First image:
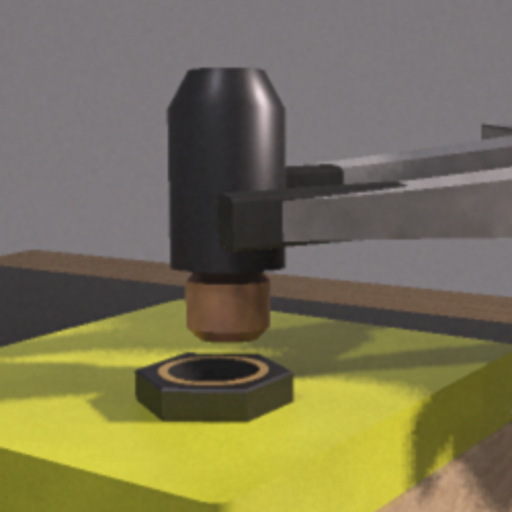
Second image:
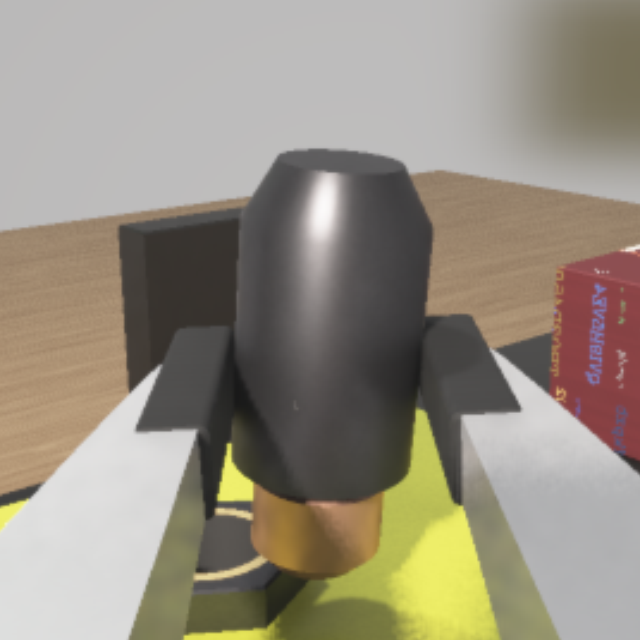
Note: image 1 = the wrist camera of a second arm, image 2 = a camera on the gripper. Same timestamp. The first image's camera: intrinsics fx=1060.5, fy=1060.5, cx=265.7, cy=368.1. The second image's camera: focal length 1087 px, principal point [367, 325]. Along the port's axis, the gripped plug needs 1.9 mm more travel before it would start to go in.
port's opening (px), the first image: [213, 369]
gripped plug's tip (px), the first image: [228, 338]
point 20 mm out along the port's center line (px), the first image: [210, 261]
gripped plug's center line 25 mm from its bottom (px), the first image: [227, 210]
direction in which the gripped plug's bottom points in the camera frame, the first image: [0.00, 0.98, 0.19]
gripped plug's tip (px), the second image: [314, 555]
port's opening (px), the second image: [206, 542]
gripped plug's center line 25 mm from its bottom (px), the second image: [326, 374]
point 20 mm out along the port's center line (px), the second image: [200, 403]
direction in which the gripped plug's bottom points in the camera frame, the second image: [-0.08, 0.94, 0.32]
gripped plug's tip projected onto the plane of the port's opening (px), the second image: [314, 568]
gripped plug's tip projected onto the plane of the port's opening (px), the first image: [228, 347]
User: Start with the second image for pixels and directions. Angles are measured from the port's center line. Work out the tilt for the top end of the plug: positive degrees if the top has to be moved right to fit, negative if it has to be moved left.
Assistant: -4°
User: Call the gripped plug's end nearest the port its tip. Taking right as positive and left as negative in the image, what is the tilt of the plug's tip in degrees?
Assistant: -4°
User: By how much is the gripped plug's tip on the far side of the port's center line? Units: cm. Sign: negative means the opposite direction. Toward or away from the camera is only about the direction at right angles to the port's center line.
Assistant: -0.84
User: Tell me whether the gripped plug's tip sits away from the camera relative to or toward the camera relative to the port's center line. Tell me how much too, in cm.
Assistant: 0.84 cm toward
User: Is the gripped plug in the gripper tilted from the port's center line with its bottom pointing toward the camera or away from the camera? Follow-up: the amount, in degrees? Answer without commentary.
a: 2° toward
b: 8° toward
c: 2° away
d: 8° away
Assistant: c
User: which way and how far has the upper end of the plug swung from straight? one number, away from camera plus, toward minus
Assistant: -2°
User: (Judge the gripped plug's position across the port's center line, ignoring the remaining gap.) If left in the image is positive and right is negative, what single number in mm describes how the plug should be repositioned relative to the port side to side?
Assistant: +14.1 mm
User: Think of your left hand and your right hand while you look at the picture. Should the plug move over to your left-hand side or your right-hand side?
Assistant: It should move over to the left-hand side.
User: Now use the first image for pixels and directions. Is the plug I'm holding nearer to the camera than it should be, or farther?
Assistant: It's farther than it should be.
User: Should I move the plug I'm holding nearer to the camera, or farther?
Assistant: I should move it nearer.
